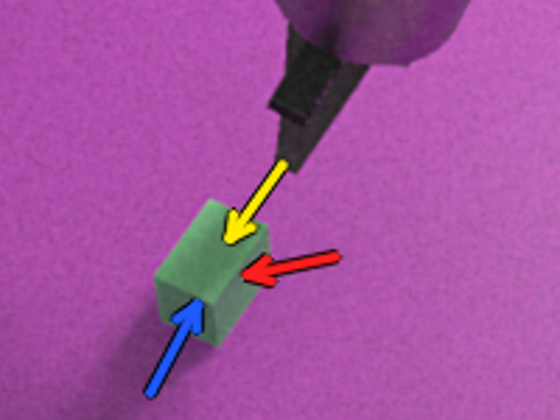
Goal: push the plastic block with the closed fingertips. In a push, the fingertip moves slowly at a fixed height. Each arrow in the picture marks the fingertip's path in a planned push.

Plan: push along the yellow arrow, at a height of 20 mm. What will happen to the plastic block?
It slides along with almost no turn.
